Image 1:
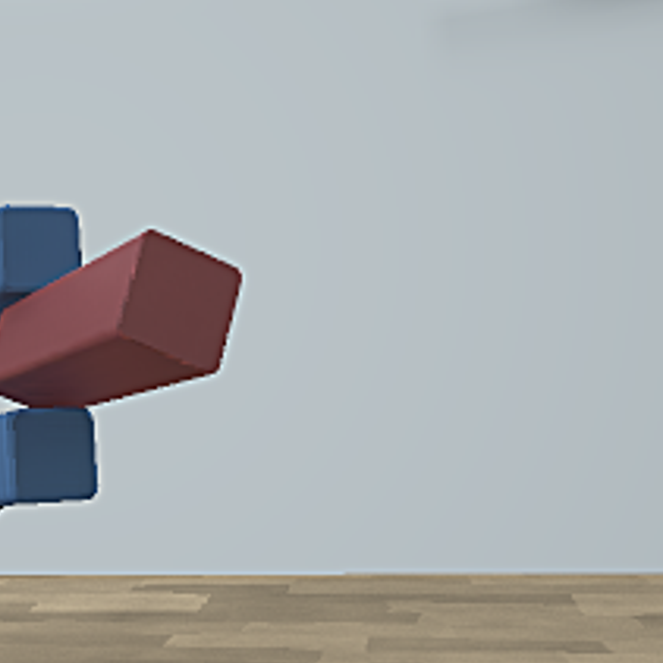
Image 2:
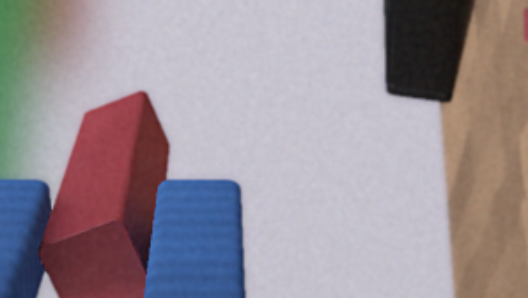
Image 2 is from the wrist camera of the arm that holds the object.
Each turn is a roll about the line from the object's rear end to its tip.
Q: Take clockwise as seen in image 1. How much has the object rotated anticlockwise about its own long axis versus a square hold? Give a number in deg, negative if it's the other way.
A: -22.1
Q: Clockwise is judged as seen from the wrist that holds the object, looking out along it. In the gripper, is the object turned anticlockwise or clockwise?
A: anticlockwise
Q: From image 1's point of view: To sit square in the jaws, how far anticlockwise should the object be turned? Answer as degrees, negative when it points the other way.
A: 22.1
